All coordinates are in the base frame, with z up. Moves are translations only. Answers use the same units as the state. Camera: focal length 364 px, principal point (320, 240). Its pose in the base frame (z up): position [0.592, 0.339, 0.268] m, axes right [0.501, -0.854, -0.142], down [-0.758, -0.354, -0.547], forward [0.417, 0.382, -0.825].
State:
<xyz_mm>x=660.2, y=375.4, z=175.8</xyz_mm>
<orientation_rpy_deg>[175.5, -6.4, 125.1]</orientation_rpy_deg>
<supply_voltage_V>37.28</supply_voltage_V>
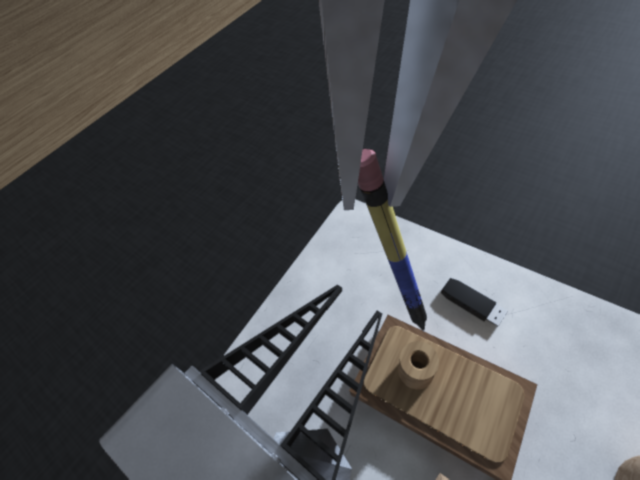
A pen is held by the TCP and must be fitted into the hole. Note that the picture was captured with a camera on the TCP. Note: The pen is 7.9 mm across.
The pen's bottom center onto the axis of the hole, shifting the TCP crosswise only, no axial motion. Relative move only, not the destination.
x=-3.7, y=-2.3, z=0.0
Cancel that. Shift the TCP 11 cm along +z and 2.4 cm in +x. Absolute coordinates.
x=684.2, y=375.4, z=285.8
